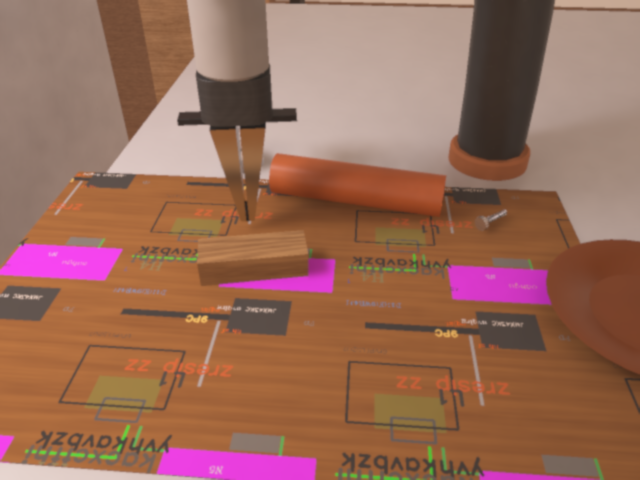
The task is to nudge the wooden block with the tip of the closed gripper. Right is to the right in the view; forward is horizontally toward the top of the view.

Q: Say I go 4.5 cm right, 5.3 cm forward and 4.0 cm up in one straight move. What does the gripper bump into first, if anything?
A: Nothing
